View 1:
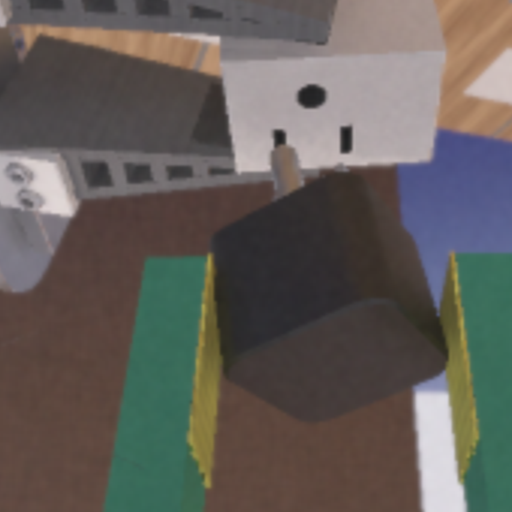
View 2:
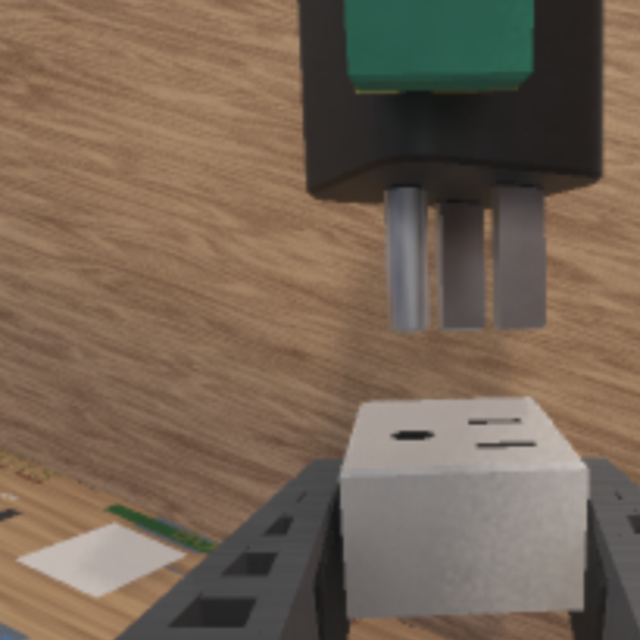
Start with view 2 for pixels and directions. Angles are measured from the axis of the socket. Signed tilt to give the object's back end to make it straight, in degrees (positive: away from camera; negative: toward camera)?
-6°

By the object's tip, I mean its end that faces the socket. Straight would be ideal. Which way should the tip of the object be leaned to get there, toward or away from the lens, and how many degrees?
Away from the lens, 6°

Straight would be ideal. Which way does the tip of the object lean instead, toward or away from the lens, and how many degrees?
Toward the lens, 6°

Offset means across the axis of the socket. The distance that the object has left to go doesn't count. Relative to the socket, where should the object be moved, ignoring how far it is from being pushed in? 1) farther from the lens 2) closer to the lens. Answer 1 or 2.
1
